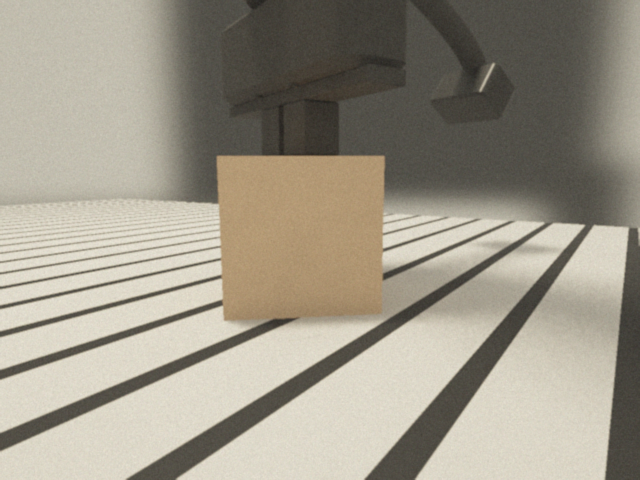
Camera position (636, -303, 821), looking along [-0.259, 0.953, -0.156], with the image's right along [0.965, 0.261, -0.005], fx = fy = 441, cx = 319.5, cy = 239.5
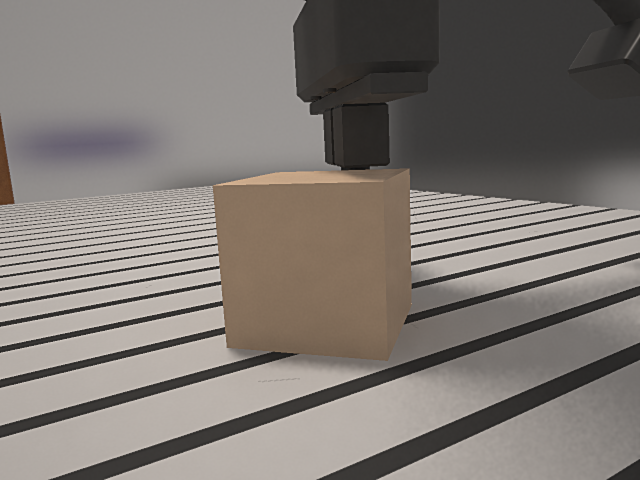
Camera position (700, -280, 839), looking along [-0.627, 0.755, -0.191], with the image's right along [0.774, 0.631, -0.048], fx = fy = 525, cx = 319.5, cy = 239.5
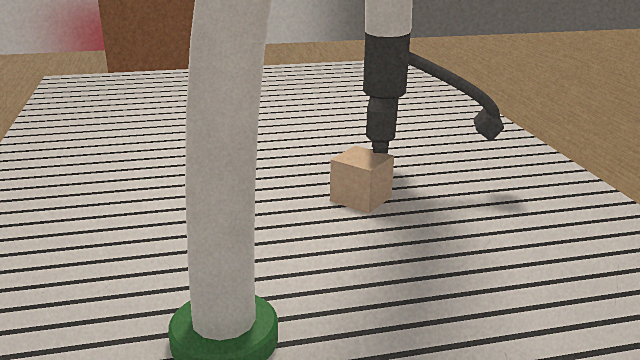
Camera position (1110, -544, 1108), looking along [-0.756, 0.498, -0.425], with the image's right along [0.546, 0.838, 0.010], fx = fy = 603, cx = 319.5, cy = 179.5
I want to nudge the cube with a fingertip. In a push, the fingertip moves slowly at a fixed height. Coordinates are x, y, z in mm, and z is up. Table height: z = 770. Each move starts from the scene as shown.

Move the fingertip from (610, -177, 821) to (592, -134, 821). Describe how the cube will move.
It slides, and turns counterclockwise by about 25° (seen from above).

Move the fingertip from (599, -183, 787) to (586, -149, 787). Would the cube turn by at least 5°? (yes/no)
no

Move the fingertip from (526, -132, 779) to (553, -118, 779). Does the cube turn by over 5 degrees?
Yes

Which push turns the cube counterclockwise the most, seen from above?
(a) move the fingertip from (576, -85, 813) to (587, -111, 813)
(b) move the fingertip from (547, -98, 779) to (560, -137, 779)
(b)

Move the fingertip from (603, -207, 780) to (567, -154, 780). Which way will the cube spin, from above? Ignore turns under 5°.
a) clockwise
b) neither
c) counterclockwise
a

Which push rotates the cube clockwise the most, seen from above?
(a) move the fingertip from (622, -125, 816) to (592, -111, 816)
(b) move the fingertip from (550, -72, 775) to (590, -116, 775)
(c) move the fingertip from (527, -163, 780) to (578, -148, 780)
(b)

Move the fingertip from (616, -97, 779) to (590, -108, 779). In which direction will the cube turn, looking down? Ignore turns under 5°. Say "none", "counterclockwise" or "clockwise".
counterclockwise

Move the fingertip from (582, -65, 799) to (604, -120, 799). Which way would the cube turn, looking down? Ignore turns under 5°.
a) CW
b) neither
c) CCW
a
